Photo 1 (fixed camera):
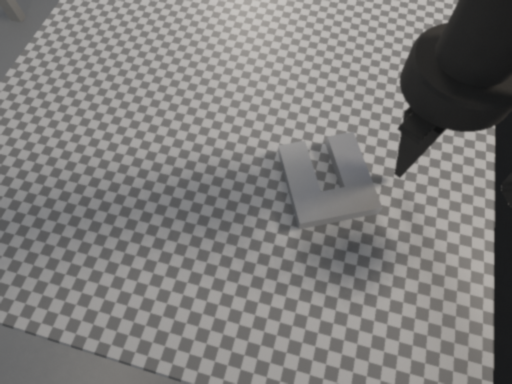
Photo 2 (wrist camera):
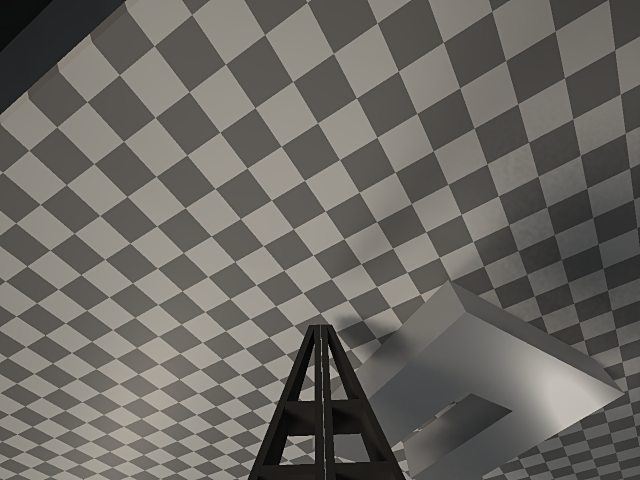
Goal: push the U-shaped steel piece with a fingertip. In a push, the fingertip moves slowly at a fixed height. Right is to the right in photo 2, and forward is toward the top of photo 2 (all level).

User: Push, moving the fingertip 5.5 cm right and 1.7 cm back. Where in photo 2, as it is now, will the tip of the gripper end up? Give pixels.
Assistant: (474, 363)

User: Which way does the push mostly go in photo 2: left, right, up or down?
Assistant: right

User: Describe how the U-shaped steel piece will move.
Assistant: It slides, and turns clockwise by about 20° (seen from above).
